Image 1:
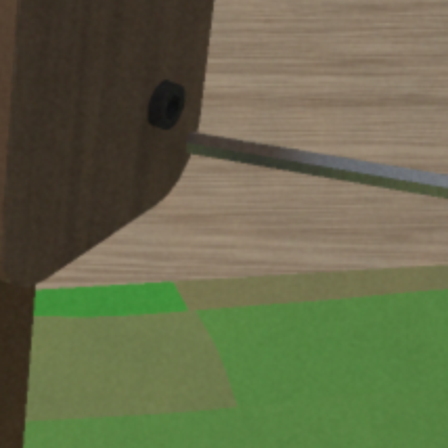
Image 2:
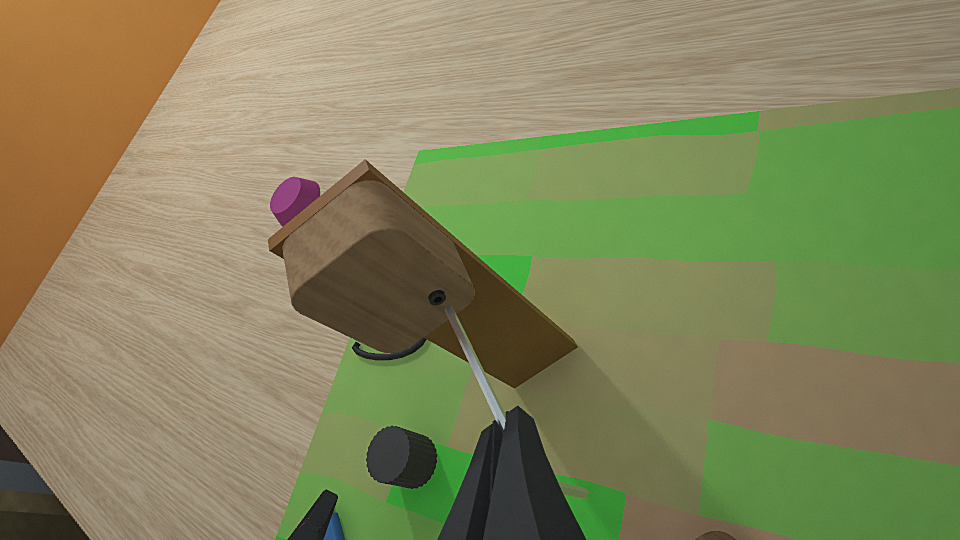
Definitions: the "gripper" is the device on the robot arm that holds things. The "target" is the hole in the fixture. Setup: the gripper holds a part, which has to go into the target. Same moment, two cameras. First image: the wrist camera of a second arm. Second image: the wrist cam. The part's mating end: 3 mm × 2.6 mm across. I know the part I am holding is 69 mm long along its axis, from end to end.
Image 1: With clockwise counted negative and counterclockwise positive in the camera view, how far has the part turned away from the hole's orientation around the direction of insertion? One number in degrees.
+10°
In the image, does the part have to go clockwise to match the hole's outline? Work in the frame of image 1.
Yes.
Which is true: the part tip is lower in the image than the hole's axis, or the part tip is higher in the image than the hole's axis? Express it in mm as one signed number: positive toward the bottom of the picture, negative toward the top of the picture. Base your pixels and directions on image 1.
+3.3
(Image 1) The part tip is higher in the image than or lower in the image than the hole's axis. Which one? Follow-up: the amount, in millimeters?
lower, 3.3 mm
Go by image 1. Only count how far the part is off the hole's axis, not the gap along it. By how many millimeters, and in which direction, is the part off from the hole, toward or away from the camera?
2.5 mm away from the camera
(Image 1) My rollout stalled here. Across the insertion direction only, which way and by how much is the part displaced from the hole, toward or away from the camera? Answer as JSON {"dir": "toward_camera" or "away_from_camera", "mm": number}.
{"dir": "away_from_camera", "mm": 2.5}
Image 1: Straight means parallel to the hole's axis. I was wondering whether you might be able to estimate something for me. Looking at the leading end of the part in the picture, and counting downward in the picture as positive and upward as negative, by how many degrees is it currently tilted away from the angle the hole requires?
+9°
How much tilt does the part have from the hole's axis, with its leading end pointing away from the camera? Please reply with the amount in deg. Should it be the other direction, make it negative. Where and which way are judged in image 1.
-2
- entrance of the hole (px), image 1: [172, 107]
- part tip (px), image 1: [189, 142]
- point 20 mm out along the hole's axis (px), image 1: [322, 158]
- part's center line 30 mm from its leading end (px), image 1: [433, 184]
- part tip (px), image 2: [448, 308]
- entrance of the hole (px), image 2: [437, 299]
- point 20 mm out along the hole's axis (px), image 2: [456, 346]
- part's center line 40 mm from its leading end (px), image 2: [491, 397]
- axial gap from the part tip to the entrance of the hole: 2.4 mm
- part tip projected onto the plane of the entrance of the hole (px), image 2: [446, 303]
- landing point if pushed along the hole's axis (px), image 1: [172, 136]
